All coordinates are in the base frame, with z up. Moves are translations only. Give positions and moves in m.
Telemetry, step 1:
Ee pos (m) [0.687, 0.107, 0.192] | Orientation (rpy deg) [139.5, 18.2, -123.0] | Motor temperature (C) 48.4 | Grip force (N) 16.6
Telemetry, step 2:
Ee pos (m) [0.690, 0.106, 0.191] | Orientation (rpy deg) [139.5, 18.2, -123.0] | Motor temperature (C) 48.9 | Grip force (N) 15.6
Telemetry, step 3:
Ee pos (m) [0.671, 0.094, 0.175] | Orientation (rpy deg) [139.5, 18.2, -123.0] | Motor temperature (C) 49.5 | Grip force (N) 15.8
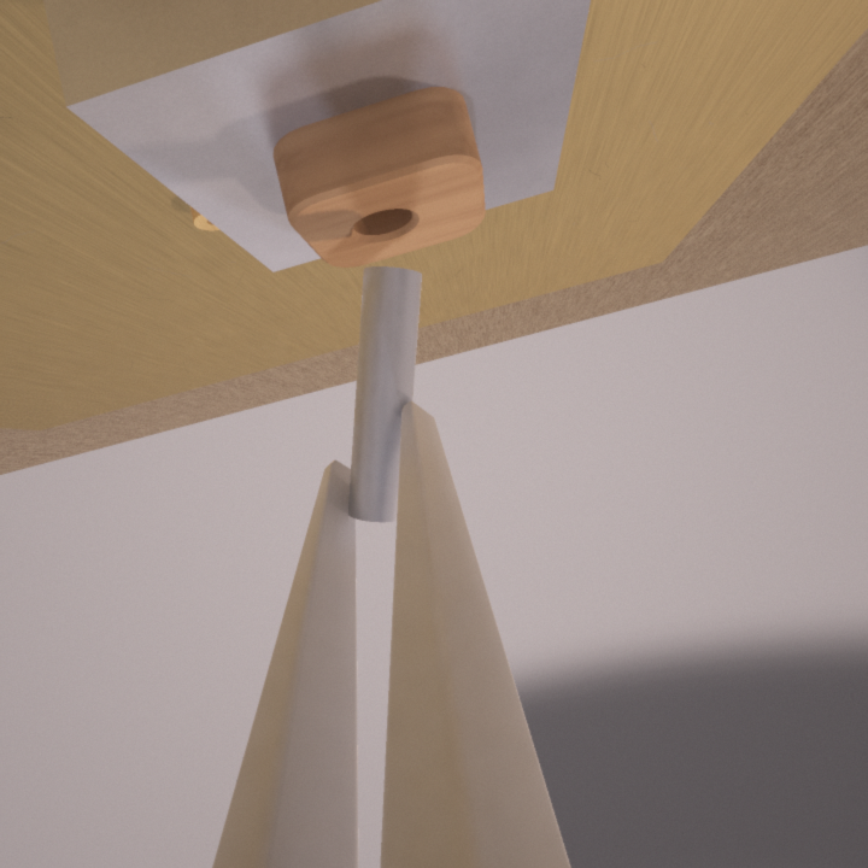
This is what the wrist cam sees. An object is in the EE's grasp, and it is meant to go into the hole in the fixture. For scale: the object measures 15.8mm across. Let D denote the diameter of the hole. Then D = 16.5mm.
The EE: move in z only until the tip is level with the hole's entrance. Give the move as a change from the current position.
[0.000, 0.000, -0.013]
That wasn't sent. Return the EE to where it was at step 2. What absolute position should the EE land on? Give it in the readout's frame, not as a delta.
[0.690, 0.106, 0.191]
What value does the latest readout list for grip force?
15.8 N
